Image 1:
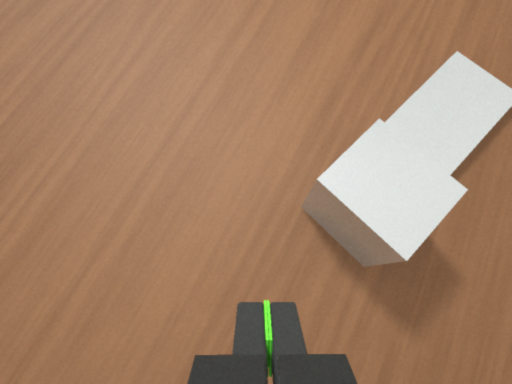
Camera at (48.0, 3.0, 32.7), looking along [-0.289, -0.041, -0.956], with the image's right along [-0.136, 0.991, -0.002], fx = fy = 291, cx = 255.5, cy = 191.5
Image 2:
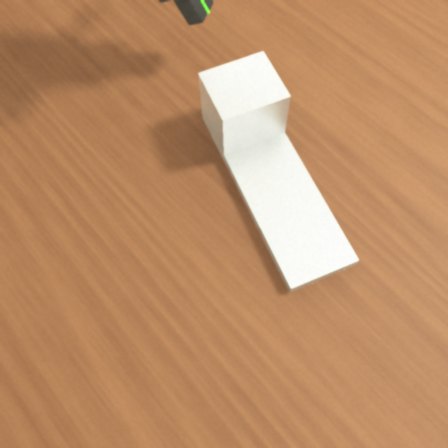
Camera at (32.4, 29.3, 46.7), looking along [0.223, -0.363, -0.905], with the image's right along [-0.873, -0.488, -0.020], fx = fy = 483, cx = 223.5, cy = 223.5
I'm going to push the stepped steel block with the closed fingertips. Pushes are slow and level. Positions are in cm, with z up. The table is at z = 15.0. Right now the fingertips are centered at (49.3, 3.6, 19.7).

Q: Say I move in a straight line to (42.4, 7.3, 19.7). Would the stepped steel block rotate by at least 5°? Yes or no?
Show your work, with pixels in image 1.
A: The push goes from (266, 316) to (362, 171).
In image 1, it goes mostly up.
The center of mass is at (393, 173). Projected to the push's height, it's at (419, 153).
The push's line passes left of the center of mass.
Pushing up, left of the center of mass, turns it clockwise.
Answer: Yes
